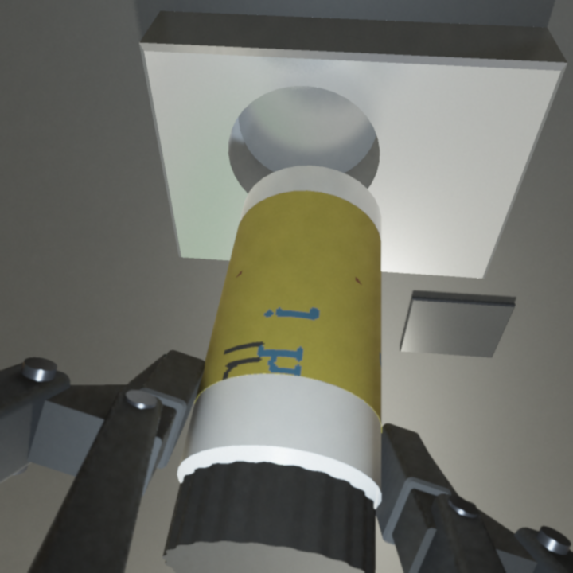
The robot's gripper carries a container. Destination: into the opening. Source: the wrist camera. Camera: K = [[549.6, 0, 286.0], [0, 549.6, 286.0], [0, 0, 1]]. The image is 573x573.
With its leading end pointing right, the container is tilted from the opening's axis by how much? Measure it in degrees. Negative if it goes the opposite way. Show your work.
Leading end at [311, 217]
50 mm back along its center line: [291, 379]
If it were straight, that would be at [296, 373]
The difference has a component of 3.8 px left
At about 4.85 px/mm, that's 3.8 / 4.85 = 0.8 mm
Its back end leans asin(0.8 / 50) = 1° that way, so its leading end points right
=> 1
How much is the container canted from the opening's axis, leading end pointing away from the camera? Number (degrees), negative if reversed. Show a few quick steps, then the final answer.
If it were straight, the container would be seen about 39° from end-on
It's seen about 42° from end-on
Its back end leans 42 - 39 = 3° away from the camera, so its leading end points toward the camera
=> -3
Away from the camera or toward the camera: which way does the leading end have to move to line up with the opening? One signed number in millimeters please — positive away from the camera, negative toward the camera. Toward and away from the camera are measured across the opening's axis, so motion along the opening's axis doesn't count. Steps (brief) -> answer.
Leading end at [311, 217], opening at [303, 158]
Gap along the axis ≈ 25.0 mm
Pushed straight in, it lands at [317, 164]
Its miss has a component of 4.5 px away from the camera
Scale that way ≈ 2.87 px/mm
Offset = 4.5 / 2.87 = 1.6 mm
=> -1.6
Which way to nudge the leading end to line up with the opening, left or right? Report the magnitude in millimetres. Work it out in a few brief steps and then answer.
Leading end at [311, 217], opening at [303, 158]
Gap along the axis ≈ 25.0 mm
Pushed straight in, it lands at [317, 164]
Its miss has a component of 14.4 px right
Scale that way ≈ 3.37 px/mm
Offset = 14.4 / 3.37 = 4.3 mm
=> left, 4.3 mm
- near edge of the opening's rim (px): [310, 86]
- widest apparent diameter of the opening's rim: 152 px
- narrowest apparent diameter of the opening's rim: 130 px
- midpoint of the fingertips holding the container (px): [286, 418]
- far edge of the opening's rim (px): [297, 216]
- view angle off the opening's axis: 34°
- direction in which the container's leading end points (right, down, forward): [0.11, -0.75, 0.65]
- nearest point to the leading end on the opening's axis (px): [296, 211]
